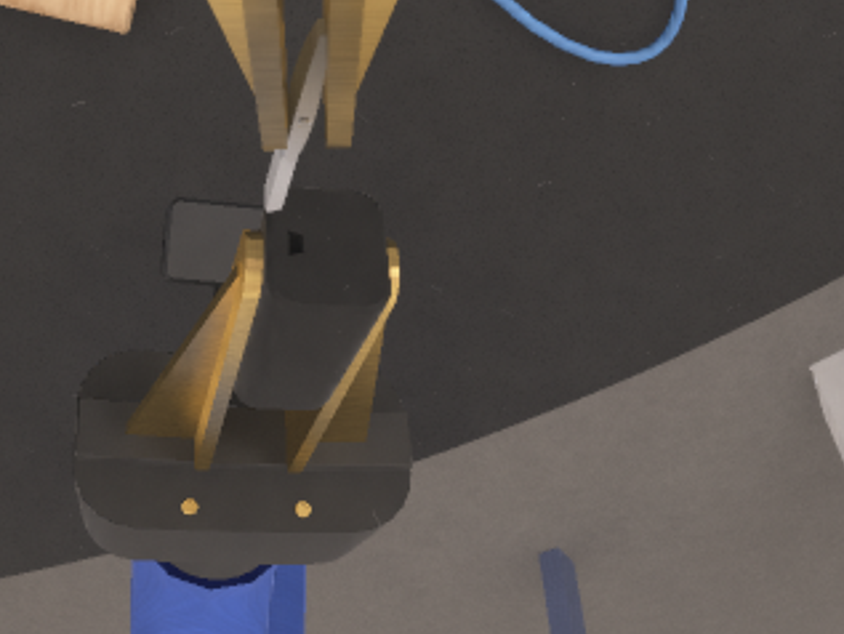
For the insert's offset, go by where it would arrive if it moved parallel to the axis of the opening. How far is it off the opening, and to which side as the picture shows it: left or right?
6.0 mm to the left
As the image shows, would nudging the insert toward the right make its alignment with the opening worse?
No
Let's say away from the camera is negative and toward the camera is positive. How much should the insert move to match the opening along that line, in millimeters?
-6.9 mm
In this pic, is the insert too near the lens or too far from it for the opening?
Too near
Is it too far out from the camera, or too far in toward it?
Too far in toward the camera, 6.9 mm.
